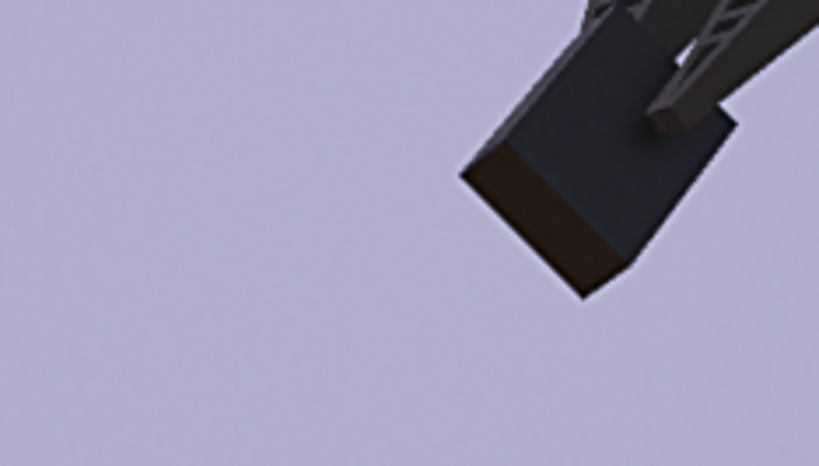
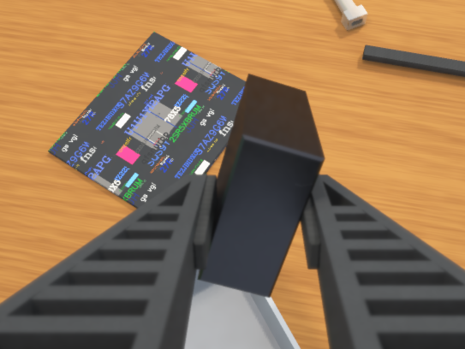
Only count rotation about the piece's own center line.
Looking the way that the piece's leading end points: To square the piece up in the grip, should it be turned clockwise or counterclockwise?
counterclockwise
